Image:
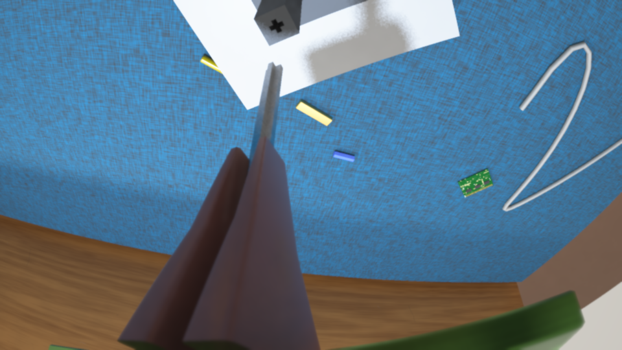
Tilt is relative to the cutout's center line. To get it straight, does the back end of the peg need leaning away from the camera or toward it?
Toward the camera
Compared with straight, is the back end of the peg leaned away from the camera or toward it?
Away from the camera
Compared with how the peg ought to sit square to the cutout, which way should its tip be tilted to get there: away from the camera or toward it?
Away from the camera
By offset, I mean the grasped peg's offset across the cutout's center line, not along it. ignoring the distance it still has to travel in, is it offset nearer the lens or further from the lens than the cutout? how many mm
further from the lens, 4.1 mm
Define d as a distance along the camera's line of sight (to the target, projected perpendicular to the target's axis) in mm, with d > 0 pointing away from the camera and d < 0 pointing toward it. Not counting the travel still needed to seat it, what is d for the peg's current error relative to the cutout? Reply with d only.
4.1
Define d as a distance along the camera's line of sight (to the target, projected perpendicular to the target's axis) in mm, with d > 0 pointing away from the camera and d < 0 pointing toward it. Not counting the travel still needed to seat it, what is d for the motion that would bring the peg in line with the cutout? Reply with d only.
-4.1
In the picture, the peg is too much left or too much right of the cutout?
Too much right
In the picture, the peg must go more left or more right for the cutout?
More left
